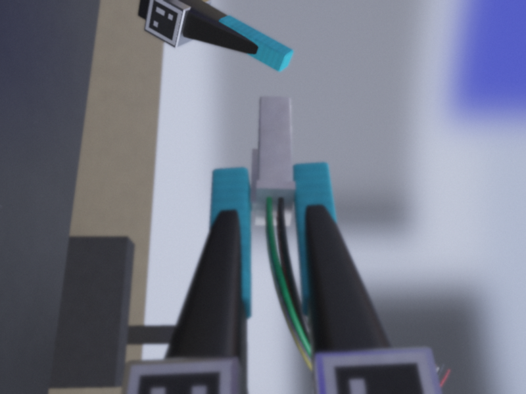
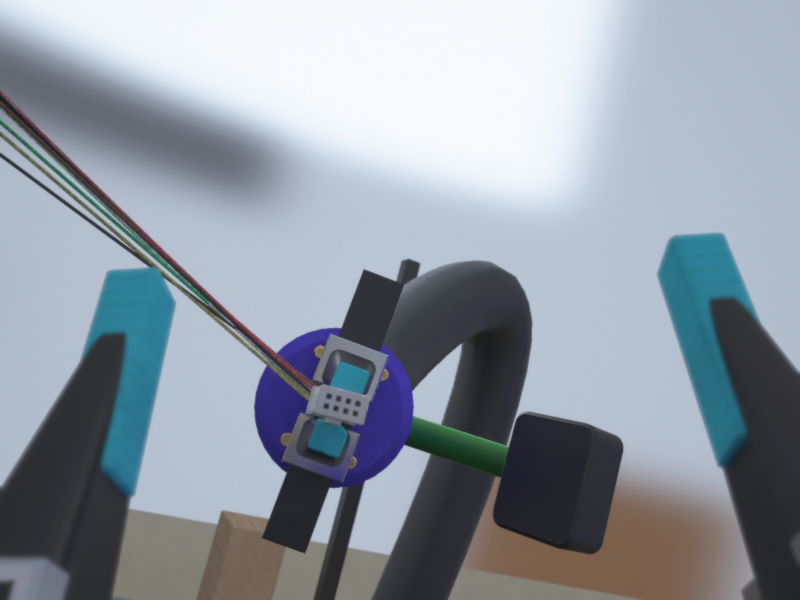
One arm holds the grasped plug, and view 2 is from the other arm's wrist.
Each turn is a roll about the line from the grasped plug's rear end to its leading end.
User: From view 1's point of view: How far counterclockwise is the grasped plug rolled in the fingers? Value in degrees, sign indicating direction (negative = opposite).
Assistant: -5.6
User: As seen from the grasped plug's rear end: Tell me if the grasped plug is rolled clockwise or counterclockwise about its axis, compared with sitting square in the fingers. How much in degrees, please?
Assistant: 5.6° clockwise
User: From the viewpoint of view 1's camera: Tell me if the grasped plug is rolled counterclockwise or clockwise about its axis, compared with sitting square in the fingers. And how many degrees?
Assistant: 5.6° clockwise
